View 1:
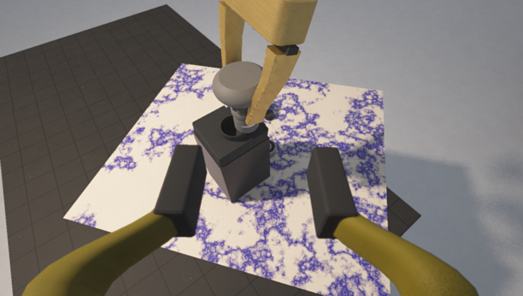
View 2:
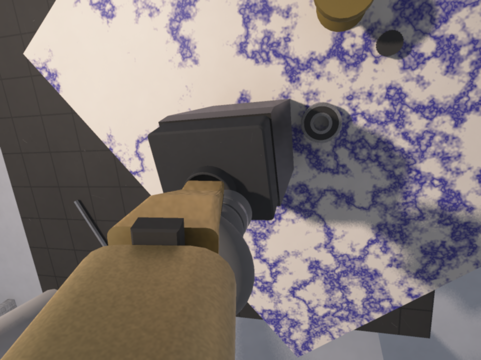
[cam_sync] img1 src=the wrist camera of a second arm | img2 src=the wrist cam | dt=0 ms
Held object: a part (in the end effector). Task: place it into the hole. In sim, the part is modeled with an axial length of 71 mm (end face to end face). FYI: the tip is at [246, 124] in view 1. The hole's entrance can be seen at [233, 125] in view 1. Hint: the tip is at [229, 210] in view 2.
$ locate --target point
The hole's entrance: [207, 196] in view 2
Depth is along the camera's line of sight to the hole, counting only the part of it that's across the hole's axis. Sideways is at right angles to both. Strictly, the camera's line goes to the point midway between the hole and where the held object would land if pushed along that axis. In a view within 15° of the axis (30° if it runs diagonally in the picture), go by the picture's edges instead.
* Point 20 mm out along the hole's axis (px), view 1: [232, 115]
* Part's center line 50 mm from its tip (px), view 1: [242, 92]
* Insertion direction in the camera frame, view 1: [-0.07, 0.48, 0.88]
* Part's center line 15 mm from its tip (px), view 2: [221, 221]
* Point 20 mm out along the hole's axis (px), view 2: [195, 213]
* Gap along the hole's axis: 3 mm
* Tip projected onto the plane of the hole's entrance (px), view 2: [230, 208]
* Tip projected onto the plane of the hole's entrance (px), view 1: [246, 125]
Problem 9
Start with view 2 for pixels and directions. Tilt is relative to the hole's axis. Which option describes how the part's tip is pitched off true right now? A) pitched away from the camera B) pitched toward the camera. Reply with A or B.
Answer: A
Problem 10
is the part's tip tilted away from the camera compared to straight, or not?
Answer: yes
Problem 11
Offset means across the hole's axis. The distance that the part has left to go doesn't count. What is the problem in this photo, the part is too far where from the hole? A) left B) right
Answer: B
